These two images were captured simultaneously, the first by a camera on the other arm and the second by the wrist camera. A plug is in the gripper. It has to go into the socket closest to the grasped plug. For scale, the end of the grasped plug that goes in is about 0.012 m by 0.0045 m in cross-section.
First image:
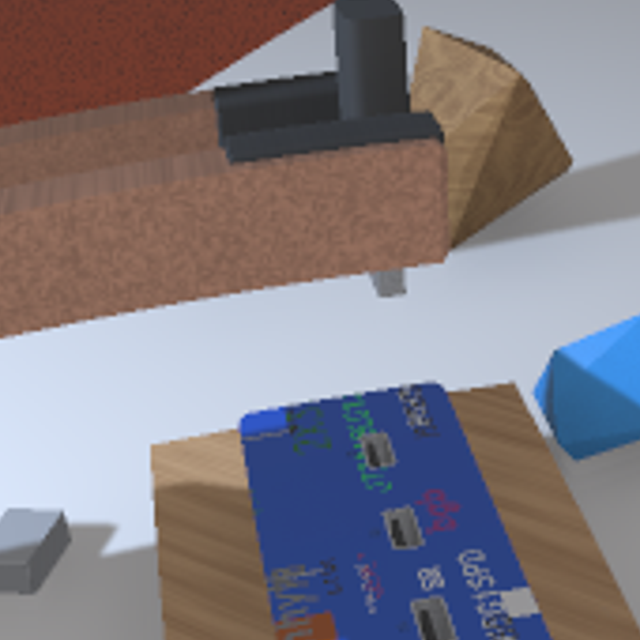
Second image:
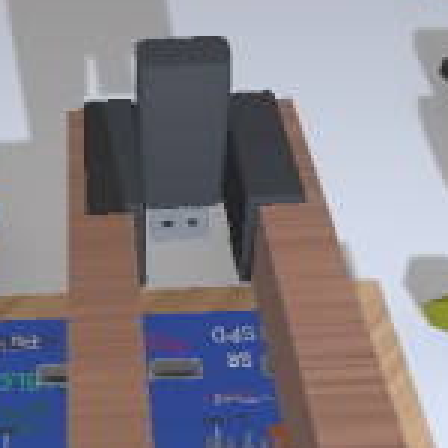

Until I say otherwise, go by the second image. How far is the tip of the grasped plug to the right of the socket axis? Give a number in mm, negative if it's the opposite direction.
0
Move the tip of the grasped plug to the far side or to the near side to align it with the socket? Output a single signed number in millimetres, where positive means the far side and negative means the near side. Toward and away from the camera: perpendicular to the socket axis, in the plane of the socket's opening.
-1
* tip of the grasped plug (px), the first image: [386, 282]
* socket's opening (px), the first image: [403, 528]
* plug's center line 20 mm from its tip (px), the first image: [378, 170]
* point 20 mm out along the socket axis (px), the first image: [394, 436]
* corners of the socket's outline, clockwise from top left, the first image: [384, 512], [409, 508], [422, 544], [396, 549]
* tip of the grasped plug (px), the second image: [179, 233]
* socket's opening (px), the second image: [175, 369]
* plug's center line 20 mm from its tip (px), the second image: [180, 165]
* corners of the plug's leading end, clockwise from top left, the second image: [150, 227], [205, 224], [208, 239], [152, 242]
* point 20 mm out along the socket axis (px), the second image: [176, 321]
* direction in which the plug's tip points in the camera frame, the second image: [0.06, 0.74, 0.67]
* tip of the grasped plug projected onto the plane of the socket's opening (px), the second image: [175, 366]
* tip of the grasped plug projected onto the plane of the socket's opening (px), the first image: [407, 528]
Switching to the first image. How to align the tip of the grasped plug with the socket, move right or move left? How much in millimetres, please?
left, 1 mm
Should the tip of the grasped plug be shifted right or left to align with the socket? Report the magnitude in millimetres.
left, 1 mm
